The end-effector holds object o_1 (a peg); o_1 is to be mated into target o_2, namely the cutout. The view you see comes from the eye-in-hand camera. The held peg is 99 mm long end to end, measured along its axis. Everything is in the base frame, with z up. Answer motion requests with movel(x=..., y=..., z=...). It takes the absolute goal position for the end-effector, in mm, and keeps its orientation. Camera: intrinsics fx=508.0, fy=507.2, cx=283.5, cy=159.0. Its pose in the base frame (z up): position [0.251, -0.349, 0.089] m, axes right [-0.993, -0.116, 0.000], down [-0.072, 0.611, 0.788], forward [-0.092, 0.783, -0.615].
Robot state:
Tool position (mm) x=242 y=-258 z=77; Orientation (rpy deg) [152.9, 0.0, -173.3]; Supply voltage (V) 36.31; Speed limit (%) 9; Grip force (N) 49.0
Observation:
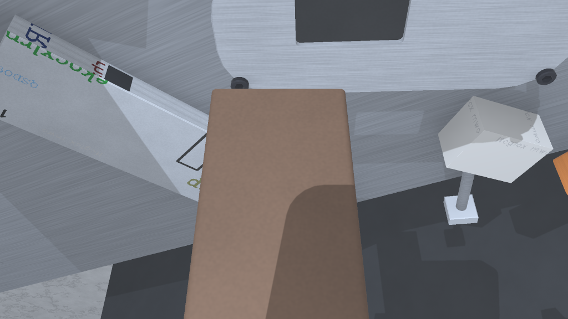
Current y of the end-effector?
-258

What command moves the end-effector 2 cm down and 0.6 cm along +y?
movel(x=242, y=-252, z=57)

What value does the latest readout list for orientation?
[152.9, 0.0, -173.3]
